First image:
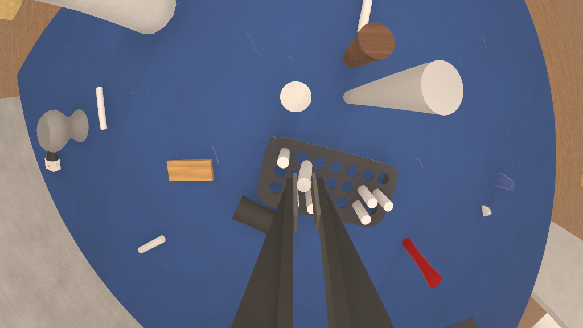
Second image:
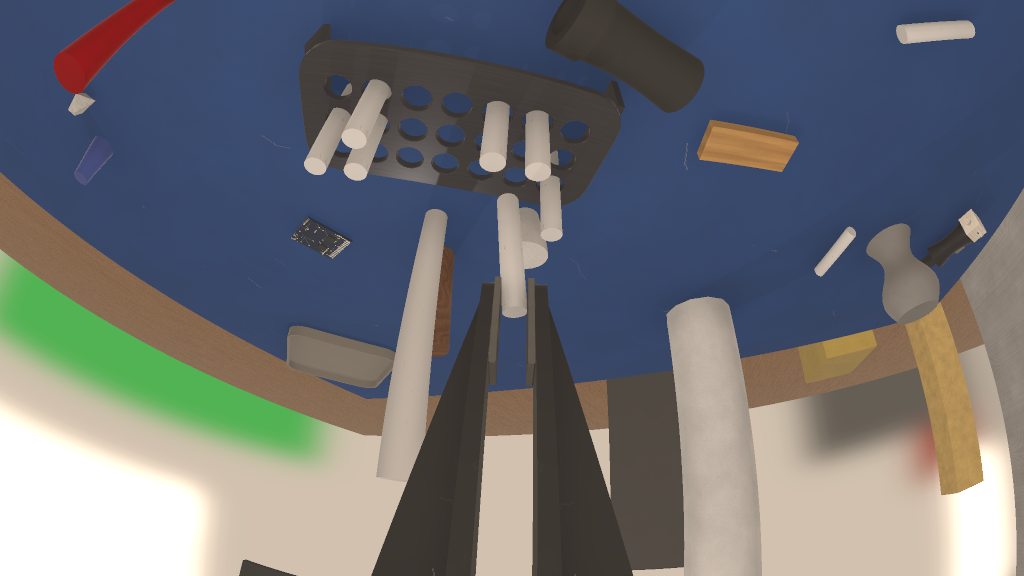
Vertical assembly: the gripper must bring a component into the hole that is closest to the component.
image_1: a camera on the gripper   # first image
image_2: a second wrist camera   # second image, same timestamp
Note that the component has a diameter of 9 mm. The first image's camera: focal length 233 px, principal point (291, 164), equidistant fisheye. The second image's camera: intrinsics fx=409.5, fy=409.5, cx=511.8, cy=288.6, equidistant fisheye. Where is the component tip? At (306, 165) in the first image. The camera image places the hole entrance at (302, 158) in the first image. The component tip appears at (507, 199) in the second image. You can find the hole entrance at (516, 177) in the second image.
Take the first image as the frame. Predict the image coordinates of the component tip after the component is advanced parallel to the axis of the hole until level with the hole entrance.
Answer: (305, 160)
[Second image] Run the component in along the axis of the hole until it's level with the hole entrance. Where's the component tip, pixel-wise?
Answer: (509, 174)
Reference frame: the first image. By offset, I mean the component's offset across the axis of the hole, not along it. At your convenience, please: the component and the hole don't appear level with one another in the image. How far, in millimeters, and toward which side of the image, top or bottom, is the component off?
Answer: Toward the bottom, 1.8 mm
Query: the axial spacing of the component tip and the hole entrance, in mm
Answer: 15.2 mm
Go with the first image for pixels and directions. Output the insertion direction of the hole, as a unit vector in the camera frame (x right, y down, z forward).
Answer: [0.00, -0.25, 0.97]
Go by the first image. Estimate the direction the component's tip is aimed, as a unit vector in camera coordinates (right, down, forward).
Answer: [0.09, -0.22, 0.97]
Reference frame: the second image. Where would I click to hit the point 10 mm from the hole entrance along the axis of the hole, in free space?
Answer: (515, 193)
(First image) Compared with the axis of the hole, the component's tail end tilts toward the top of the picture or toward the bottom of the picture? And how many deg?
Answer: Up, 1°
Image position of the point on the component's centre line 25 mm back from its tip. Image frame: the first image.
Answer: (305, 173)
